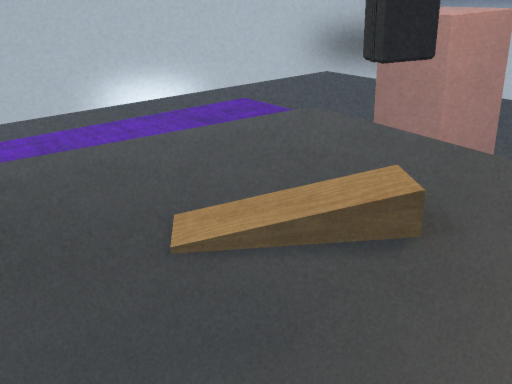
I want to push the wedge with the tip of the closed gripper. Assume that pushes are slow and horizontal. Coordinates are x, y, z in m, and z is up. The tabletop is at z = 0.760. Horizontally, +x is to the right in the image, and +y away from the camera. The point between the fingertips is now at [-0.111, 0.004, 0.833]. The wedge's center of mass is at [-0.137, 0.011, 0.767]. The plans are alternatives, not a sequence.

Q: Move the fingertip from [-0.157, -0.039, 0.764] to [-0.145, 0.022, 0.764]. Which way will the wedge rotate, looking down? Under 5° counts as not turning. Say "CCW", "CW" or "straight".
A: CW

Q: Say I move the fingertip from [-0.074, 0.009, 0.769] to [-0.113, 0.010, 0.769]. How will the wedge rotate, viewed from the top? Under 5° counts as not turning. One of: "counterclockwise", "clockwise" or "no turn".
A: no turn

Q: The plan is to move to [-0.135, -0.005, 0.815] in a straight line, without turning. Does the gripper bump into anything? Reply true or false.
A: false

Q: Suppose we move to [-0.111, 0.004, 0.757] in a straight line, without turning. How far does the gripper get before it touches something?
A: About 0.052 m

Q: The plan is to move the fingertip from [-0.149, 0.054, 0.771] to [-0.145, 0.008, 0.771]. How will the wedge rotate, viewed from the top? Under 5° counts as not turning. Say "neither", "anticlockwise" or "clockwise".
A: anticlockwise

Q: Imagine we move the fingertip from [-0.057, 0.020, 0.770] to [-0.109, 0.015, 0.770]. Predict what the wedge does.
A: It slides along with almost no turn.

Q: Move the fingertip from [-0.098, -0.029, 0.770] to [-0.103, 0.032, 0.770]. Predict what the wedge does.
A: It slides, and turns counterclockwise by about 40° (seen from above).

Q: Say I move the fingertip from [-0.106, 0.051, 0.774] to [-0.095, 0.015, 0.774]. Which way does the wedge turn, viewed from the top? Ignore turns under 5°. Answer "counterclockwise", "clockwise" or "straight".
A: clockwise

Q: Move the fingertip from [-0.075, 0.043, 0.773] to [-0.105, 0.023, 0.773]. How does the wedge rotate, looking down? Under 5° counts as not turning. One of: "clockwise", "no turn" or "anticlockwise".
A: no turn

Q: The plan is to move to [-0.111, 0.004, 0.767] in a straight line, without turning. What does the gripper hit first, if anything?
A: The wedge
